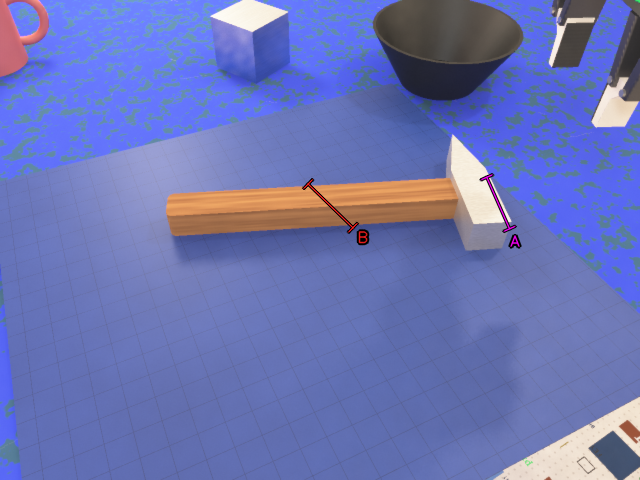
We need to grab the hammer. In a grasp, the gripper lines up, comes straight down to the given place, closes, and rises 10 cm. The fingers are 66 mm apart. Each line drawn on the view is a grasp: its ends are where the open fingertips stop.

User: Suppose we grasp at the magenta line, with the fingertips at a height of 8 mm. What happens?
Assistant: A finger hits the hammer on the way in.
